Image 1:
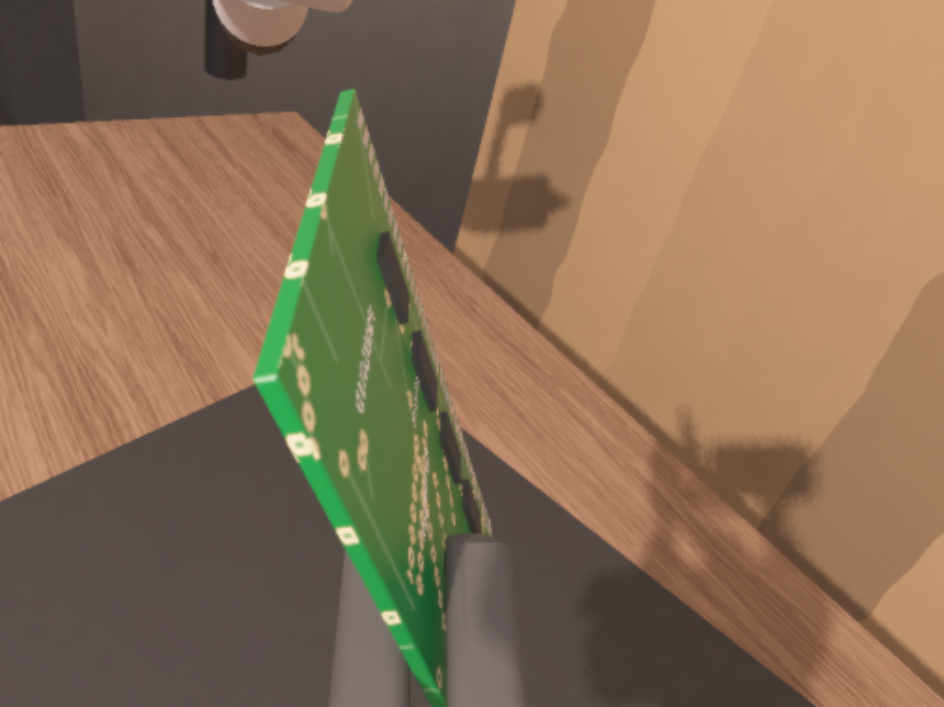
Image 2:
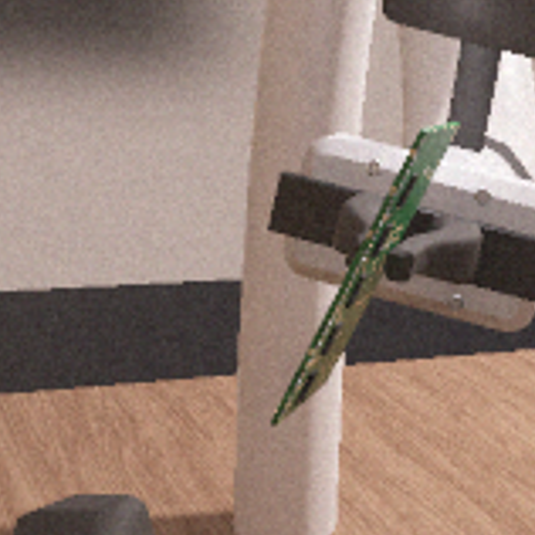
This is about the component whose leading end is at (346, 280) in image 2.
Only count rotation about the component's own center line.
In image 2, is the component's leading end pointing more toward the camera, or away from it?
toward
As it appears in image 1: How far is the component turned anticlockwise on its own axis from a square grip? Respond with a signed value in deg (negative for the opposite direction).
+14
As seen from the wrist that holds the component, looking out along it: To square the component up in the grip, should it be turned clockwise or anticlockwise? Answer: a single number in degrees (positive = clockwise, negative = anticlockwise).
+14
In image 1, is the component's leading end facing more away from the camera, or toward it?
away
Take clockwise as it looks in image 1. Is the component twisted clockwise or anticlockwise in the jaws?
anticlockwise
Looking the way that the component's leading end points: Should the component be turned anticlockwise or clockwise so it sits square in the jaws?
clockwise
